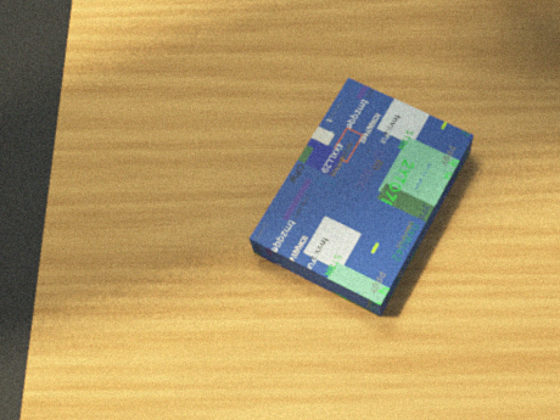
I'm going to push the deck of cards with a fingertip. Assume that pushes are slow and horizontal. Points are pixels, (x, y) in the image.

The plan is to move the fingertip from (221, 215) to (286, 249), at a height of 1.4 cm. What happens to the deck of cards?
It slides, and turns counterclockwise by about 20° (seen from above).
